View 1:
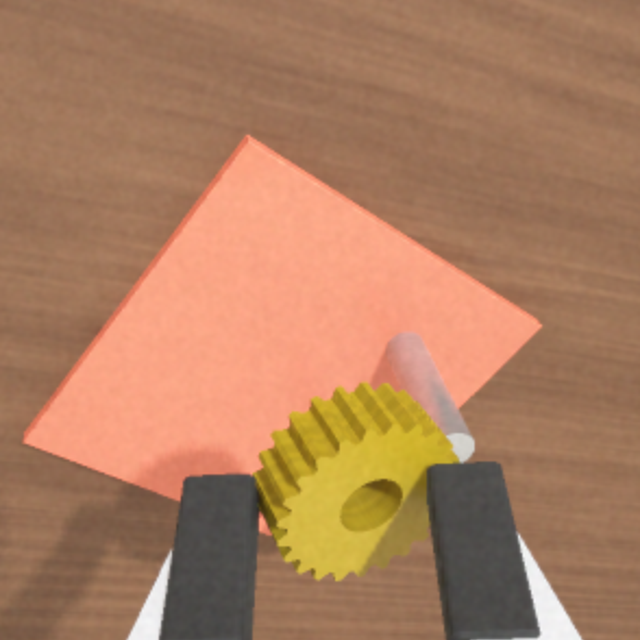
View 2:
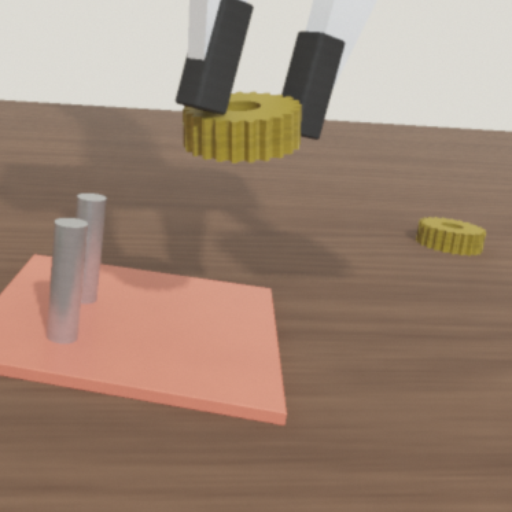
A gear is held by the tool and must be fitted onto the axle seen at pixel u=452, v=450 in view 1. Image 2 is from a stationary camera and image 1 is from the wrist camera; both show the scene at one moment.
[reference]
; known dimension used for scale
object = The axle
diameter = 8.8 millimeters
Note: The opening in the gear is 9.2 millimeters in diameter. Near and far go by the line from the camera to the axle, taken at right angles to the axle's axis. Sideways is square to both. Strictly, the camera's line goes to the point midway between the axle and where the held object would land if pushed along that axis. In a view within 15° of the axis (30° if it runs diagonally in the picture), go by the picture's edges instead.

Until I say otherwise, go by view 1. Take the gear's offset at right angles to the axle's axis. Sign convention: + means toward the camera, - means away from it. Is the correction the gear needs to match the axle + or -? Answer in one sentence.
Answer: The correction is -.
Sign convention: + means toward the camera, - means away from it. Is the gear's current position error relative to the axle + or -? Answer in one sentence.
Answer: The error is +.
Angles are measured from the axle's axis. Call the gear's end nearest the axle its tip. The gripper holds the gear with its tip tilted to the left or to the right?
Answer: The tip is tilted to the left.
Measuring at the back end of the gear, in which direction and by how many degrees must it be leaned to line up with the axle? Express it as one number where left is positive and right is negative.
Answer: +11.6°
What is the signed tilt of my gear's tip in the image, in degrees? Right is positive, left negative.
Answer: -11.6°
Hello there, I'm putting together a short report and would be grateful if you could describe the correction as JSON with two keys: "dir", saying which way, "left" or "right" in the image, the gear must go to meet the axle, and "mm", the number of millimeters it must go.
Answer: {"dir": "right", "mm": 17.3}
